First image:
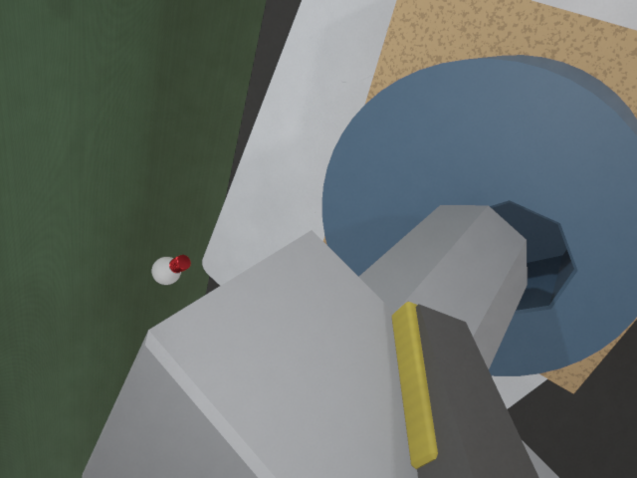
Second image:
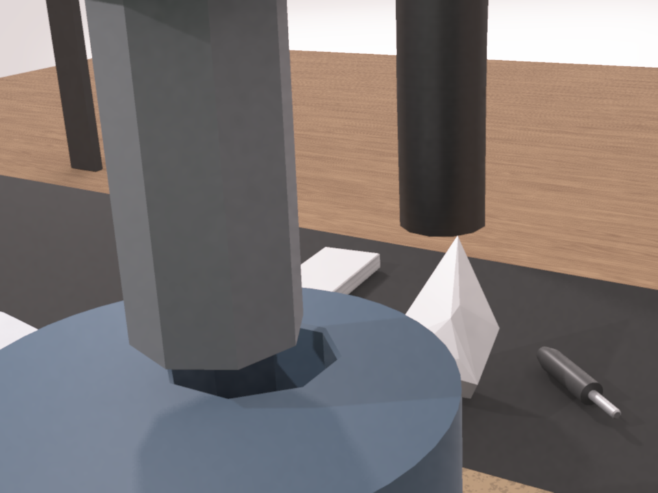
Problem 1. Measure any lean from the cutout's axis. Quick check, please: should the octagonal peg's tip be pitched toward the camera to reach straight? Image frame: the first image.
No
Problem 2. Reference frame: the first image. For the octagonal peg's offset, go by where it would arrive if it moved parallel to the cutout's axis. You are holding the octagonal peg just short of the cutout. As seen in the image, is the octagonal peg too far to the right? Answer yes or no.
No
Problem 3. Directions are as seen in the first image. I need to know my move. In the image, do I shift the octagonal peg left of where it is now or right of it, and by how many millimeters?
Right of it, 11.4 mm
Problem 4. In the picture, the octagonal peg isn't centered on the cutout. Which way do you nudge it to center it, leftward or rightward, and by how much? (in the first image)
Rightward, 11.4 mm
